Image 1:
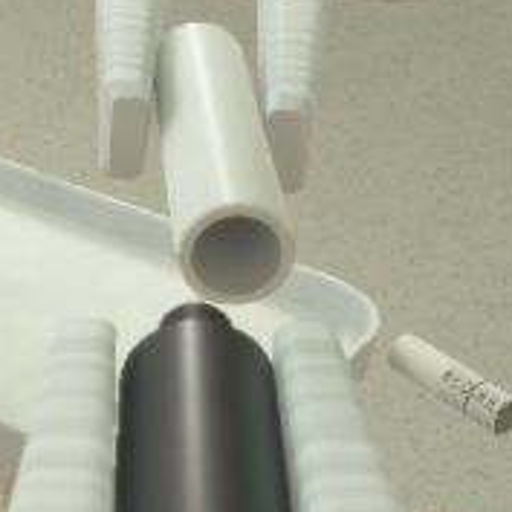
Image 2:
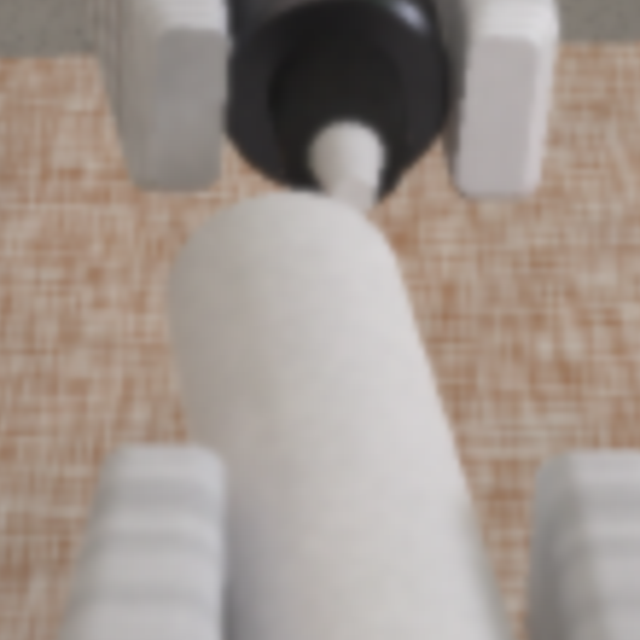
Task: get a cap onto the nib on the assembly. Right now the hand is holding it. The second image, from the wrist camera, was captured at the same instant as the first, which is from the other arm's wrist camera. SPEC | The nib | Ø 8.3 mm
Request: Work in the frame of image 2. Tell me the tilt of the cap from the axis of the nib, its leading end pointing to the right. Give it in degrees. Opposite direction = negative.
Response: -3
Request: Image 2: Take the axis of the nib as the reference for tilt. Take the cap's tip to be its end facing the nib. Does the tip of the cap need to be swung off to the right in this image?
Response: Yes.
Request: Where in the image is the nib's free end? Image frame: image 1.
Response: (194, 305)
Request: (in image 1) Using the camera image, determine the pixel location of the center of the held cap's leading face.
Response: (236, 256)
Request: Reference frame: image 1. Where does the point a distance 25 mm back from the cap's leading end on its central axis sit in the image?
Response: (215, 152)
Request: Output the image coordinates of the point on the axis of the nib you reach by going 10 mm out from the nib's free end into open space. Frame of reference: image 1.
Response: (192, 256)
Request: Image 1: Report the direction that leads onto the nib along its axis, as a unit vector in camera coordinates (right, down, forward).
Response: [-0.03, 0.47, -0.88]
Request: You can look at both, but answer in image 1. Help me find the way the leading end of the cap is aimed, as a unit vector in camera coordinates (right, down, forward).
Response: [0.03, 0.47, -0.88]
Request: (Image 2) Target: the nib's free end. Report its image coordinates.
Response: (353, 197)
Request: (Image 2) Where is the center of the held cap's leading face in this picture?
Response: (281, 294)
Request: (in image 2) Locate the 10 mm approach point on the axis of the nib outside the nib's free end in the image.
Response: (367, 282)
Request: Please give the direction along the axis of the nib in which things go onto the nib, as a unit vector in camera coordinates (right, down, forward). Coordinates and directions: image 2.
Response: [-0.04, -0.47, 0.88]
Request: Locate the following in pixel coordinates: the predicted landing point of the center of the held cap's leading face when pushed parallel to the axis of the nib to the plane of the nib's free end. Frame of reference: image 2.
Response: (270, 200)
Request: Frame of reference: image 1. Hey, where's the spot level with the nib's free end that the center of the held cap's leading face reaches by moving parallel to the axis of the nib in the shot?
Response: (241, 310)
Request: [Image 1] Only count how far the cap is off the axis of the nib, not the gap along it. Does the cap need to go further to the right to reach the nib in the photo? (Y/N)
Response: N
